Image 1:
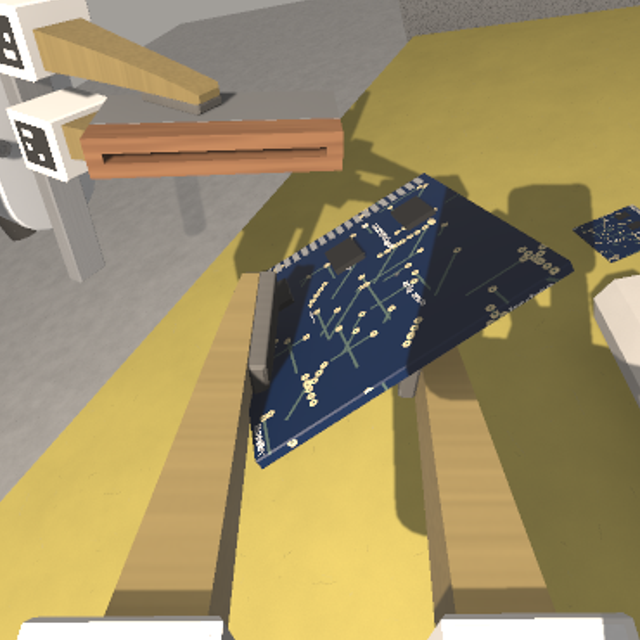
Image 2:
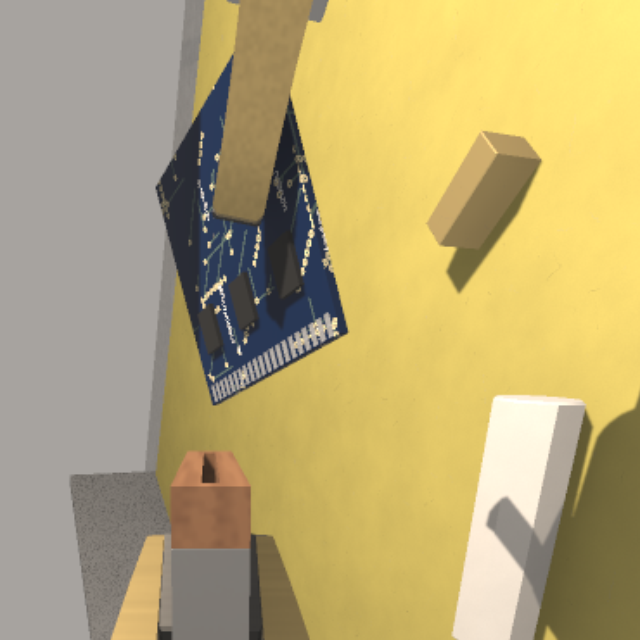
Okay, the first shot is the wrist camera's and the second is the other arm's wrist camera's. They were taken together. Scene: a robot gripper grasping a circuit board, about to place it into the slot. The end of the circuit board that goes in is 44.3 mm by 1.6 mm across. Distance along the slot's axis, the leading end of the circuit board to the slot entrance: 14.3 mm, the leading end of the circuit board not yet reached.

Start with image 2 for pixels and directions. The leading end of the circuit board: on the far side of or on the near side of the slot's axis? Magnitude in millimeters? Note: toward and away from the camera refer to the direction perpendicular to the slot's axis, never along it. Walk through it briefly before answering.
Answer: Image 2: leading end at (268, 376), slot at (209, 463)
Image 1: leading end at (331, 234), slot at (217, 155)
Let g be the gap along the axis, d the offset away from image 2's camera, and s the offset to the right in image 2
s ≈ 9.7 mm
In image 2 it looks 16.4 mm out along the axis: 1.0 g + 0.1 d - 0.01 s = 16.4
In image 1 it looks 24.3 mm across the axis (right is positive): 0.98 d + 0.22 s = 24.3
Solving: g = 14.2 mm, d = 22.6 mm
Final answer: far side, 22.6 mm

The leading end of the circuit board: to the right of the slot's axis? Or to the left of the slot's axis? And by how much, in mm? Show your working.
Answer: Leading end at (268, 376), slot at (209, 463)
Gap along the axis ≈ 14.3 mm
Pushed straight in, it lands at (266, 452)
Its miss has a component of 55.7 px right
Scale that way ≈ 5.76 px/mm
Offset = 55.7 / 5.76 = 9.7 mm
Final answer: right, 9.7 mm

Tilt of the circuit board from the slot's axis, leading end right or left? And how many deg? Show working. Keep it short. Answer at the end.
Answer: Leading end at (268, 376)
30 mm back along its center line: (227, 217)
If it were straight, that would be at (271, 202)
The difference has a component of 43.9 px left
At about 5.54 px/mm, that's 43.9 / 5.54 = 7.9 mm
Its back end leans asin(7.9 / 30) = 15° that way, so its leading end points right
Final answer: right, 15 degrees

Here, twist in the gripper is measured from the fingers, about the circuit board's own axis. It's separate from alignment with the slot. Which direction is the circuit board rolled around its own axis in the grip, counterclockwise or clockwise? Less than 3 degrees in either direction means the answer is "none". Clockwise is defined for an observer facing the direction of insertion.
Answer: counterclockwise

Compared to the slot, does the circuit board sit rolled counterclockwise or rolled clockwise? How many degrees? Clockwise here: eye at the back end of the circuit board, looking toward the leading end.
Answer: counterclockwise, 28 degrees

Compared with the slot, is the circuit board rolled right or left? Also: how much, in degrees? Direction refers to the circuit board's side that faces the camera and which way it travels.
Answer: right, 28 degrees

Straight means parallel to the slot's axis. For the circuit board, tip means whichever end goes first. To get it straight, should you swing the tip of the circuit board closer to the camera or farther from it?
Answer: farther

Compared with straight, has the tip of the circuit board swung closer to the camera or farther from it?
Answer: closer
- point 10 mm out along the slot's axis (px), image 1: (212, 179)
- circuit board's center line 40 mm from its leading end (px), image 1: (394, 329)
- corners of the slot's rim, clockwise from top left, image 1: (101, 154), (326, 147), (326, 156), (103, 163)
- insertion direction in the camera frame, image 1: [-0.11, -0.58, 0.81]
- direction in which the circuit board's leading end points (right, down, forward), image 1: [-0.24, -0.34, 0.91]
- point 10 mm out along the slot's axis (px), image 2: (210, 397)
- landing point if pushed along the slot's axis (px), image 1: (325, 197)

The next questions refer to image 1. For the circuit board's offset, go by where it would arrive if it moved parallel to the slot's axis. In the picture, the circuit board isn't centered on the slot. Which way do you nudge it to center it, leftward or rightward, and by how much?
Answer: Leftward, 22.7 mm

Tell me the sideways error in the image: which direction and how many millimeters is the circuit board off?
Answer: Right, 22.7 mm

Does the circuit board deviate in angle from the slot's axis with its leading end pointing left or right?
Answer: left
